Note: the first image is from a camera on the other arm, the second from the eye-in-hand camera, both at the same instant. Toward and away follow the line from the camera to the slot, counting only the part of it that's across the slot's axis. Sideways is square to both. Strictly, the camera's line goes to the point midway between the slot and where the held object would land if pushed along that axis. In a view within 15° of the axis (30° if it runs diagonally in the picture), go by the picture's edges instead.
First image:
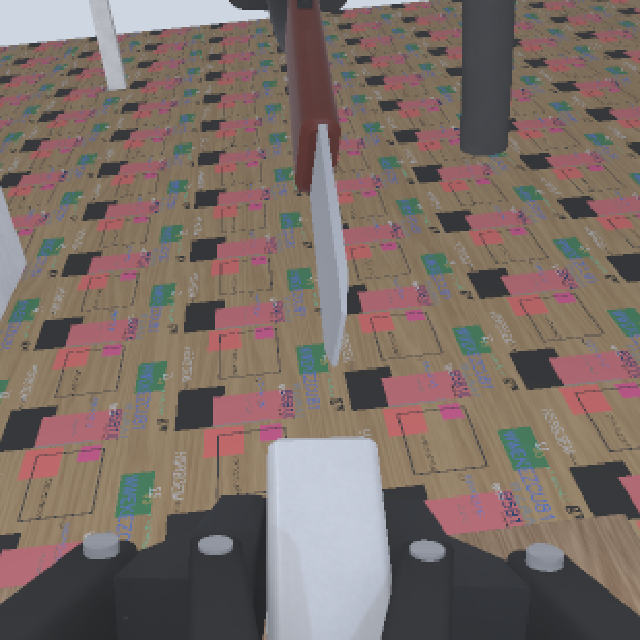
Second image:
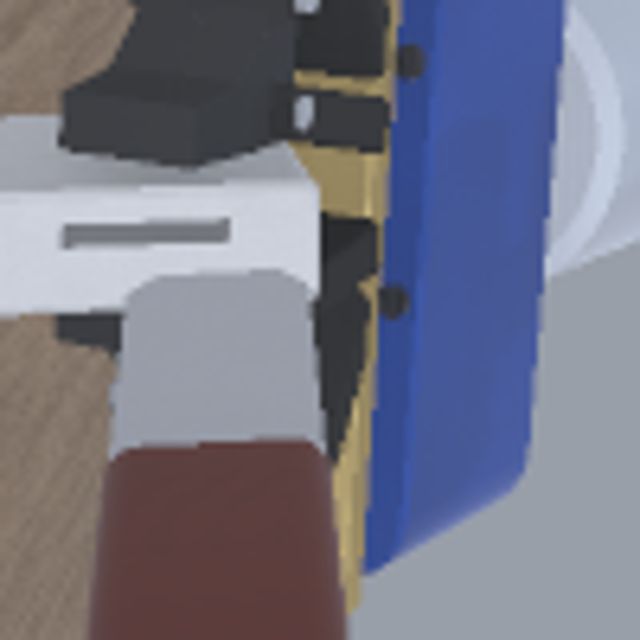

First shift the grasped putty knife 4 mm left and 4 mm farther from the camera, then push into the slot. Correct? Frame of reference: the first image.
No. Tilt the grasped putty knife's tail end 8 degrees closer to the camera, pivoting on its tip. Twist it 3 degrees clockwise, as seen from its tail end. Then make that move, and push it straight in.
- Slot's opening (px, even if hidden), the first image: [327, 502]
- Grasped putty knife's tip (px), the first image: [339, 340]
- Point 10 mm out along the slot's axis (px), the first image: [324, 450]
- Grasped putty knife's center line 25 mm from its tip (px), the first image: [329, 258]
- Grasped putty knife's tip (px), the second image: [217, 276]
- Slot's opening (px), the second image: [145, 233]
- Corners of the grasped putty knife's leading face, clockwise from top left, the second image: [157, 275], [277, 268], [277, 277], [158, 283]
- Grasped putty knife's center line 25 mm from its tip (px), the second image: [217, 347]
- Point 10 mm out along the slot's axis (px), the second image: [155, 256]
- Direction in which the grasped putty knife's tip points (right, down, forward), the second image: [0.00, -0.37, 0.93]
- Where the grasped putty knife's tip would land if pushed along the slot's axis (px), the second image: [180, 203]
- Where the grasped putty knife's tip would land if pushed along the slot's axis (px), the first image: [352, 489]

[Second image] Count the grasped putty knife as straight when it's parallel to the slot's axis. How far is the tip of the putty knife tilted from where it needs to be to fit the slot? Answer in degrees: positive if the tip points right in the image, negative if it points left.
+8°

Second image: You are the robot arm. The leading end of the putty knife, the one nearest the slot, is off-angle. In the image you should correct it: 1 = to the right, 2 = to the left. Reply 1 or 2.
2
